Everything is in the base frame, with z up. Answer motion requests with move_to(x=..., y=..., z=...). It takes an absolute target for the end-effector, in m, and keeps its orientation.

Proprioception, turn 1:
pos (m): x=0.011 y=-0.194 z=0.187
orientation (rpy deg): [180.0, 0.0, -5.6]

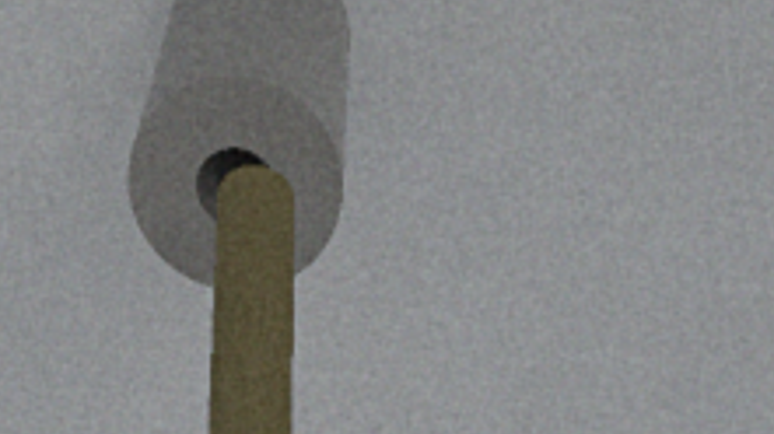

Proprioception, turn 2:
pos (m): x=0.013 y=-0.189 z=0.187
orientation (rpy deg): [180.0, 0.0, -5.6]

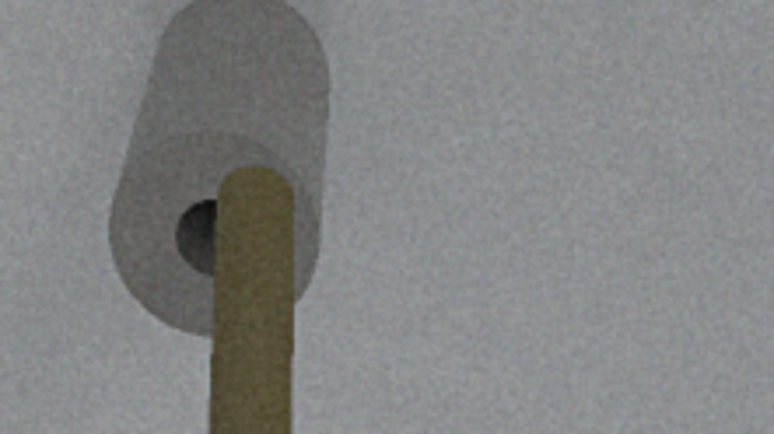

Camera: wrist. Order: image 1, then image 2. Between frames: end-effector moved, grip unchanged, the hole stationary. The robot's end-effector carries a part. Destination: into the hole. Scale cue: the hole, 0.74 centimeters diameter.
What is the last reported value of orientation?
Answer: [180.0, 0.0, -5.6]

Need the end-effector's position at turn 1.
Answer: x=0.011 y=-0.194 z=0.187
